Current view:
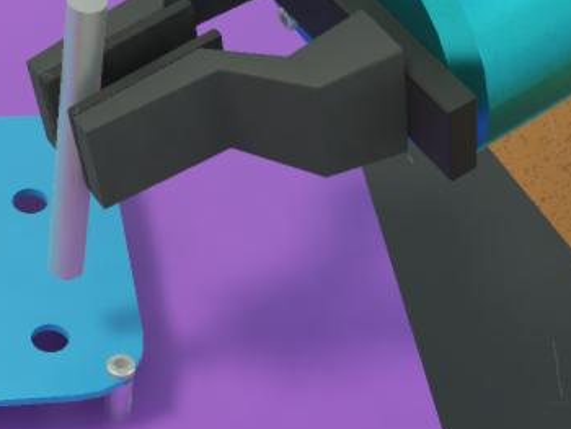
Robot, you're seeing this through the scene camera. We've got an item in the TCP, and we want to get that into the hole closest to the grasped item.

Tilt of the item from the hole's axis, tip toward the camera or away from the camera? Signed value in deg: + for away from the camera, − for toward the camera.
-3

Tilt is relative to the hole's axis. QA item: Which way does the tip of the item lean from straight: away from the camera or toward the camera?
The tip leans 3° toward the camera.

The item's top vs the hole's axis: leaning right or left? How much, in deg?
1° right

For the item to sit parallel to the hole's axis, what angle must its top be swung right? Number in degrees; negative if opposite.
-1

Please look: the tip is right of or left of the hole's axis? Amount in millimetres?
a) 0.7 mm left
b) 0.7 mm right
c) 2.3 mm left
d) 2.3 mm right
d

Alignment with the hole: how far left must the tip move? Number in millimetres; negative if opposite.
2.3

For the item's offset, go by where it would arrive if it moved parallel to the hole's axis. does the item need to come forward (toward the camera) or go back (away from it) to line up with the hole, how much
forward, 1.6 mm

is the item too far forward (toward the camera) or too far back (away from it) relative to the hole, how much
too far back, 1.6 mm

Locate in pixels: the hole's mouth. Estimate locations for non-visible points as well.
(50,338)

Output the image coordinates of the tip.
(65,267)

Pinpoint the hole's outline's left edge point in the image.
(31,337)

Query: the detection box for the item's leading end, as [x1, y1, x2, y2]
[47, 255, 83, 280]

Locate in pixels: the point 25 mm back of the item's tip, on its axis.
(74,163)

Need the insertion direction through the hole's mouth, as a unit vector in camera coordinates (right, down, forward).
[-0.09, 0.67, 0.74]

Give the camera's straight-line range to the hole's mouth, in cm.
38.0 cm

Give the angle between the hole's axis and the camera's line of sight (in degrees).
42

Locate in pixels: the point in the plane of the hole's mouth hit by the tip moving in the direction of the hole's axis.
(62,332)

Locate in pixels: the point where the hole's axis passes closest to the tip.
(52,273)
